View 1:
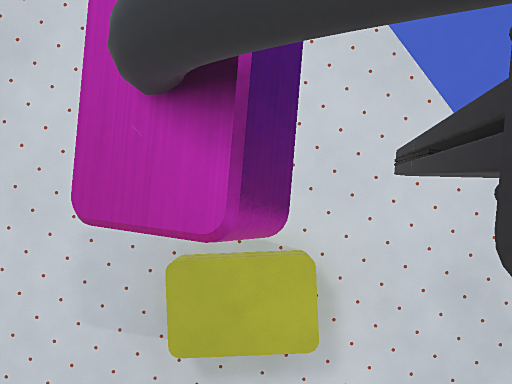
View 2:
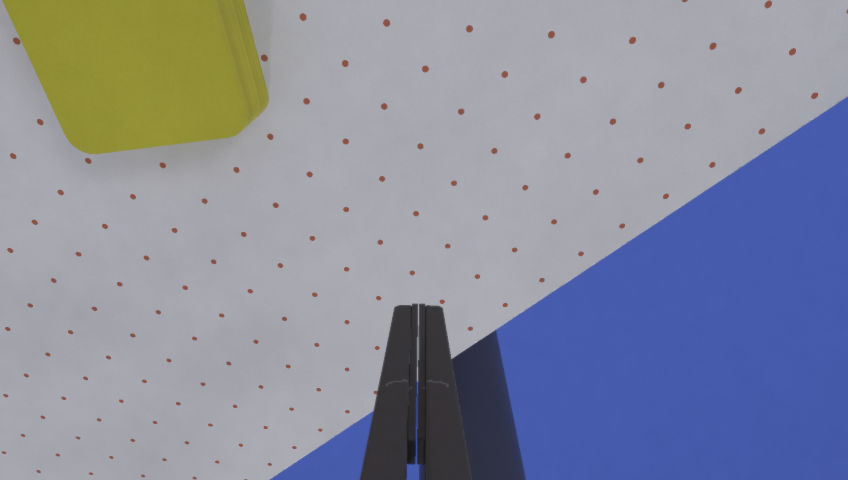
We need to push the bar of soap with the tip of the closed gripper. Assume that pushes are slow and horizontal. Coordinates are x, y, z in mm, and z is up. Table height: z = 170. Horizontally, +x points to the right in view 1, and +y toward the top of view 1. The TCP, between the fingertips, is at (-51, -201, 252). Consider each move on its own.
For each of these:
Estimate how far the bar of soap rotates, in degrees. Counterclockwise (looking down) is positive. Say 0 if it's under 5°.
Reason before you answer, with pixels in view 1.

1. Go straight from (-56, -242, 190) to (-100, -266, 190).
Center of mass: (242, 301)
Path: (359, 236) to (287, 277)
Looking along the push, its line passes 1 mm right of the center of mass.
That leaves almost no lever to turn it.
Answer: 0

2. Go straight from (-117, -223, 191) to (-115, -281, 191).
Center of mass: (242, 301)
Path: (259, 205) to (263, 302)
Looking along the push, its line passes 13 mm left of the center of mass.
Pushing on the left turns it clockwise.
Answer: -24

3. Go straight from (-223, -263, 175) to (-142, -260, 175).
Center of mass: (242, 301)
Path: (95, 268) to (220, 262)
Looking along the push, its line passes 24 mm left of the center of mass.
Pushing on the left turns it clockwise.
Answer: -17

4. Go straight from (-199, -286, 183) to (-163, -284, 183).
Center of mass: (242, 301)
Path: (128, 306) to (186, 303)
The line of the push goes through the center of mass.
That leaves almost no lever to turn it.
Answer: 0

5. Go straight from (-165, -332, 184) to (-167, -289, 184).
Center of mass: (242, 301)
Path: (182, 381) to (179, 311)
Looking along the push, its line passes 40 mm left of the center of mass.
Pushing on the left turns it clockwise.
Answer: -24
